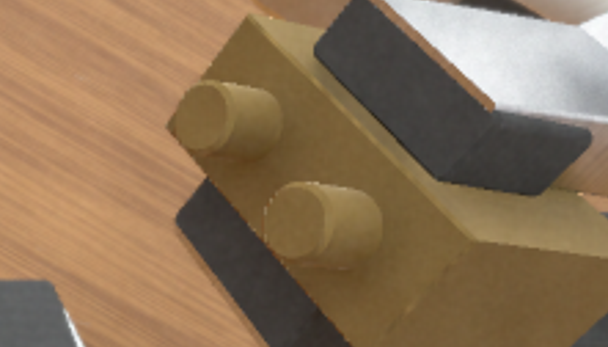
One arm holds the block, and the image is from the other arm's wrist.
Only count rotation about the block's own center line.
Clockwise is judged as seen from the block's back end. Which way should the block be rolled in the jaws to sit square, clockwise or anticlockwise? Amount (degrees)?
1° anticlockwise
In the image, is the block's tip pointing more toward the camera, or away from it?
Toward
